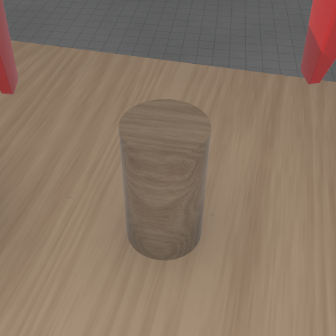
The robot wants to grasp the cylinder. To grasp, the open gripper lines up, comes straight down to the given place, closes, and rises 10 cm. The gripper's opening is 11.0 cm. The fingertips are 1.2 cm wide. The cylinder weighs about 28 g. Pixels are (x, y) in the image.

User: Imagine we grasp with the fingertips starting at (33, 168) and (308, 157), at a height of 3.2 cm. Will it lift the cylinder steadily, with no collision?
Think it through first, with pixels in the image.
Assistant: Way in: clear.
The fingers overlap it by 2.5 cm from their tips.
Width at the pads: 3.2 cm
Once gripped, the pads press on it head-on.
Weight: about 28 g
Center of mass: (164, 182), 0.7 cm horizontally from the middle of where it's gripped
The pads can hold that.
Answer: Yes
